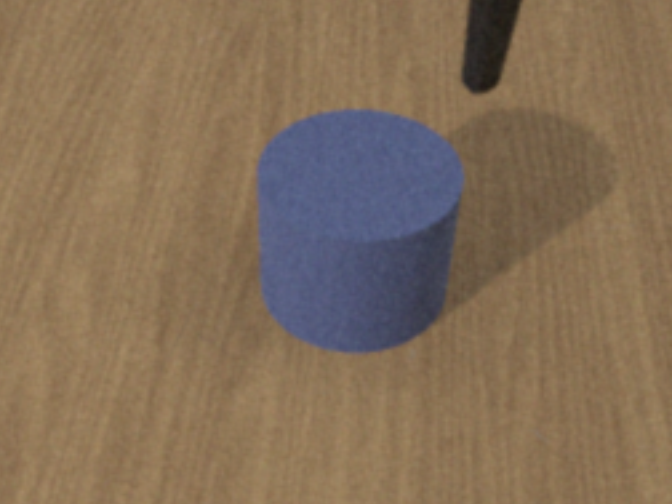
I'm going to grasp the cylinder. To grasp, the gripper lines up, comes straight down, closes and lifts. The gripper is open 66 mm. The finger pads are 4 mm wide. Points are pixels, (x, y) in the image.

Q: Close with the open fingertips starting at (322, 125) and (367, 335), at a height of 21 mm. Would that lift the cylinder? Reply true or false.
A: true
